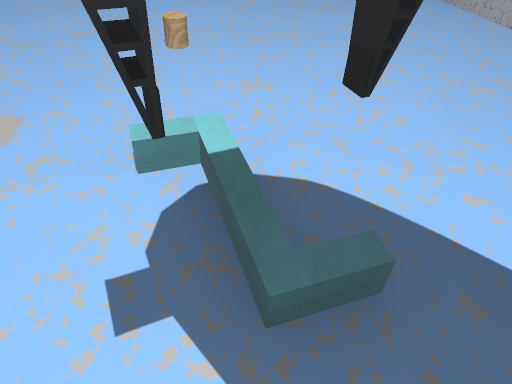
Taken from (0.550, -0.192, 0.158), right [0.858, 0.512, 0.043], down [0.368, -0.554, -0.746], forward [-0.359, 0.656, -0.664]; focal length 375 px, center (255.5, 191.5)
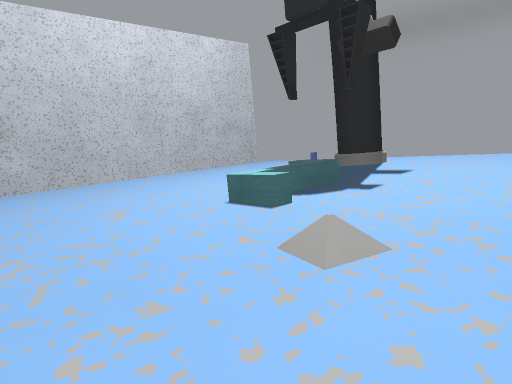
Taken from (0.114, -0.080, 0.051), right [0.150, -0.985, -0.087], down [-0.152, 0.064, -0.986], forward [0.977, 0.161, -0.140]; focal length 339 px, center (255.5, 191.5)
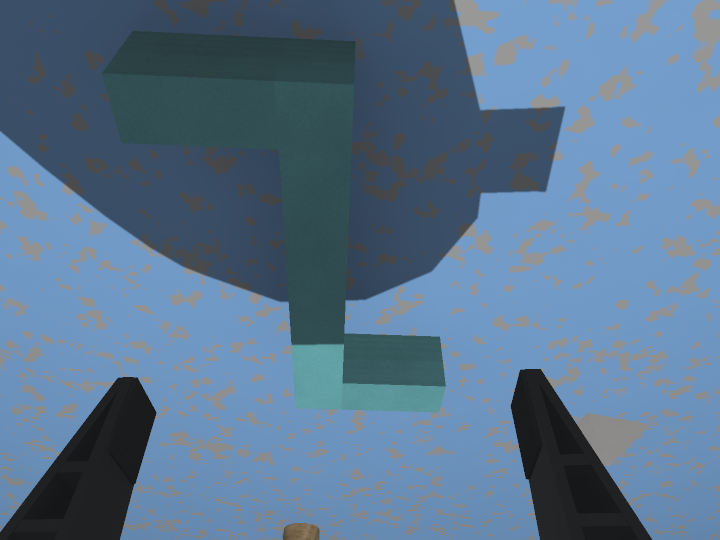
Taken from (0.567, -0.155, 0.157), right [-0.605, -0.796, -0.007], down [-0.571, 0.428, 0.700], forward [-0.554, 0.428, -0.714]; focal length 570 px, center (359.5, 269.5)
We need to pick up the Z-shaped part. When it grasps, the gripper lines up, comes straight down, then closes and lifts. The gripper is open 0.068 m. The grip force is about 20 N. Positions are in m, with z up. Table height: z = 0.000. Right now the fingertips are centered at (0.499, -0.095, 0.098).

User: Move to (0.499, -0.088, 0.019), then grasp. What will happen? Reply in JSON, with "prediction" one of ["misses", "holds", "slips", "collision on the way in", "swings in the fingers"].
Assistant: {"prediction": "holds"}
